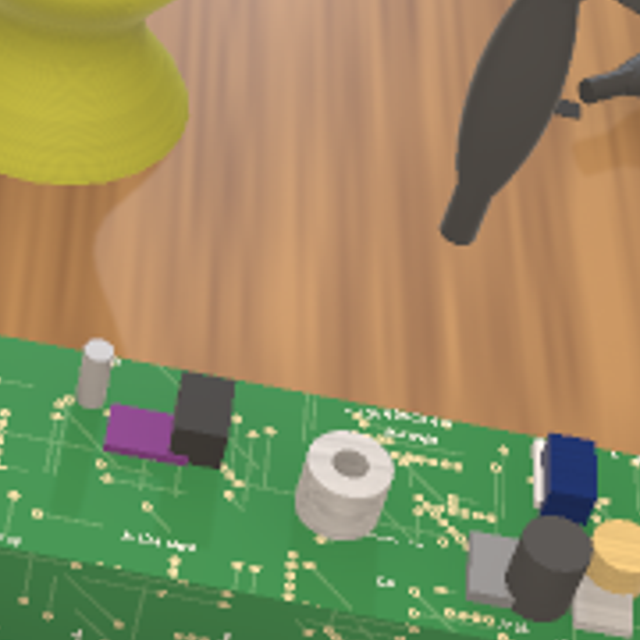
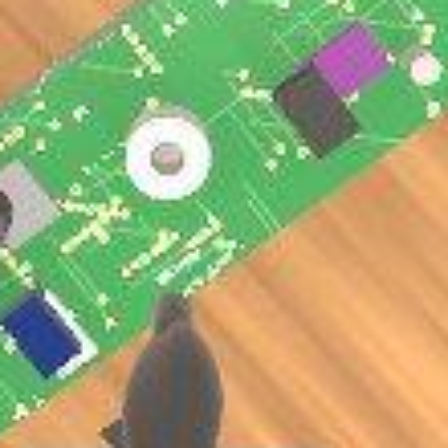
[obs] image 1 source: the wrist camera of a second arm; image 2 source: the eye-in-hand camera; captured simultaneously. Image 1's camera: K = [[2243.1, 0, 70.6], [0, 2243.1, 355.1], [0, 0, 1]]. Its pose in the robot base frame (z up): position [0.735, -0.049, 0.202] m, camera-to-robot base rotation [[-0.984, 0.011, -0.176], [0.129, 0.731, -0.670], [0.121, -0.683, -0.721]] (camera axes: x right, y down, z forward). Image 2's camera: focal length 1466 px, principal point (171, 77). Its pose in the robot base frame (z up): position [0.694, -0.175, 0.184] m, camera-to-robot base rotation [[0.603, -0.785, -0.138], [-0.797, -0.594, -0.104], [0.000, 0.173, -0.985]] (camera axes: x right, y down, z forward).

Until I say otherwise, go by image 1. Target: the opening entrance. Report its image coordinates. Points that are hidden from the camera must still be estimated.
(350, 463)
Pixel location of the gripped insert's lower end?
(457, 233)
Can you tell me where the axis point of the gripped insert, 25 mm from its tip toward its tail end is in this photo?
(540, 26)
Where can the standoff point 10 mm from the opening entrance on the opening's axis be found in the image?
(371, 400)
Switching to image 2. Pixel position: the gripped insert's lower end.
(173, 310)
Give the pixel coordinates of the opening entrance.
(167, 158)
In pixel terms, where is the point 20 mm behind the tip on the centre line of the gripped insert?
(172, 416)
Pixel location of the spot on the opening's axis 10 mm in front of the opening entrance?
(167, 180)
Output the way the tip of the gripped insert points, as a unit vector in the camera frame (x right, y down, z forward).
[0.00, -0.26, 0.97]
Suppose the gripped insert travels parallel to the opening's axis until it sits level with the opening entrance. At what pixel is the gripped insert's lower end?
(173, 224)
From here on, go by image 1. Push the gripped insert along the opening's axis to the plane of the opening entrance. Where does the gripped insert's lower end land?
(391, 427)
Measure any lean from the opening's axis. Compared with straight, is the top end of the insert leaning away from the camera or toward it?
Away
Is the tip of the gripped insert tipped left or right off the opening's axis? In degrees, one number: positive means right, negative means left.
-2.5
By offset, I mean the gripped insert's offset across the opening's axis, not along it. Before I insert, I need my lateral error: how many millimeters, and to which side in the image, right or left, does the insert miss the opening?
2.8 mm, right
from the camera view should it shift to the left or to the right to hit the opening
to the left
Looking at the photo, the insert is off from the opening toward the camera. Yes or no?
No
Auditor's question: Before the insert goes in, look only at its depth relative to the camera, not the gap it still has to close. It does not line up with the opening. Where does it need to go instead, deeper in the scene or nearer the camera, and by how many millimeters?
Nearer the camera, 6.9 mm
